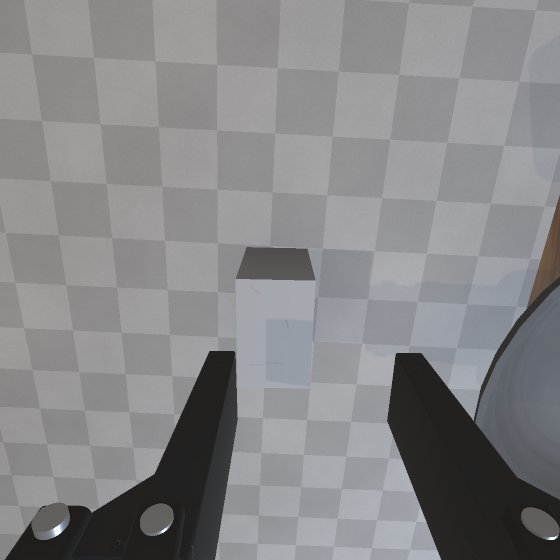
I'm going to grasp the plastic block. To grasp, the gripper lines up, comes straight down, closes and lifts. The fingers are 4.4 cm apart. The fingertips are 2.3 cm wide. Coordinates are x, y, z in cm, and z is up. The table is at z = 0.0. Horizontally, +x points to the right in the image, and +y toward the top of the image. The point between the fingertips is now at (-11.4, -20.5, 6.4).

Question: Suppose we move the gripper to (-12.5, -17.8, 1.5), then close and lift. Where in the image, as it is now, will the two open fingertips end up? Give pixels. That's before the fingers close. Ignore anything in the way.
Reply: (221, 249) and (335, 250)

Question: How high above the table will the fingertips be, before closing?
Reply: 1.5 cm

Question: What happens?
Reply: It's held firmly, and lifts cleanly.
